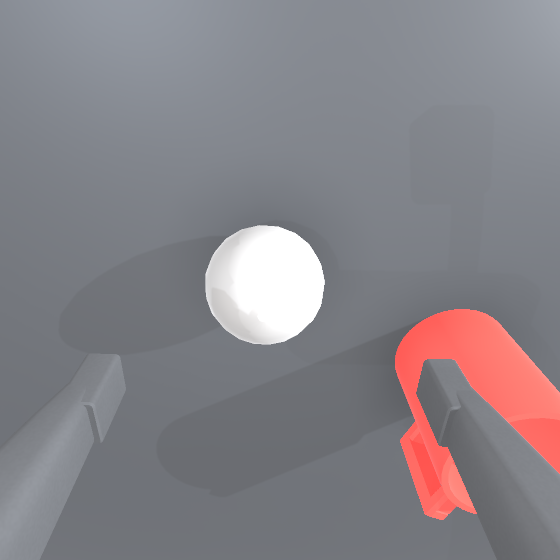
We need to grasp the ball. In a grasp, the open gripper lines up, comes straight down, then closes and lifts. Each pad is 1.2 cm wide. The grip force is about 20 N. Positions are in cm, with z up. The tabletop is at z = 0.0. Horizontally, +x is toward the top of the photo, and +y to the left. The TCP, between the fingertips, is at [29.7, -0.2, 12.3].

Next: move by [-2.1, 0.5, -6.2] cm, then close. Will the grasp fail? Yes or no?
Yes

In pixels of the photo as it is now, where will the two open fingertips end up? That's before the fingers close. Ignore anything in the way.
[163, 319] and [358, 322]

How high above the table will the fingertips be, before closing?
6.2 cm

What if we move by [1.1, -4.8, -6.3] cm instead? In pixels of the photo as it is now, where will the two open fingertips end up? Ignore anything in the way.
[280, 254] and [488, 259]

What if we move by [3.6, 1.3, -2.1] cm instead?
[81, 235] and [374, 242]

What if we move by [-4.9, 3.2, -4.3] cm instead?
[100, 395] and [301, 398]

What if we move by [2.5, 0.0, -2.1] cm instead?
[130, 266] and [409, 272]

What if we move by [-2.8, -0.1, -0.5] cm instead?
[144, 425] and [404, 428]

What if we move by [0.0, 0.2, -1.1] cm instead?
[128, 350] and [403, 355]

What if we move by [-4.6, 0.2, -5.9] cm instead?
[176, 365] and [363, 368]
